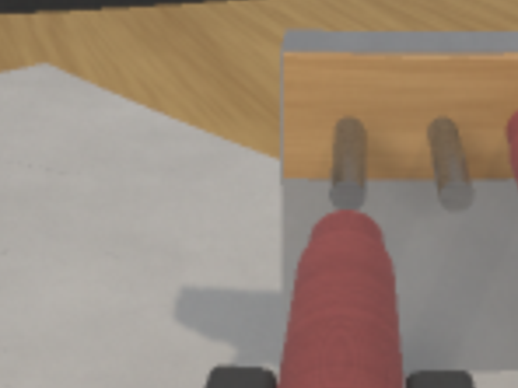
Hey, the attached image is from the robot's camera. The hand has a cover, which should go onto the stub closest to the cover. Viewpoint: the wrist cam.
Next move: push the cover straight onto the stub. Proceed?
No. Swing the cover's tail end 7 degrees to the far side, pivoting on its leading end. Then push it straight on.
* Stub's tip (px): [347, 196]
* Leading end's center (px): [346, 242]
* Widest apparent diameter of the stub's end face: 36 px
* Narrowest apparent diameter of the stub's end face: 31 px
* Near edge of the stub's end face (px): [348, 180]
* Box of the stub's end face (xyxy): [329, 180, 365, 211]
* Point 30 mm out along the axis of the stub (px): [344, 282]
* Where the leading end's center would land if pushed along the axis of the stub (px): [348, 196]
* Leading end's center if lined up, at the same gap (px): [346, 242]
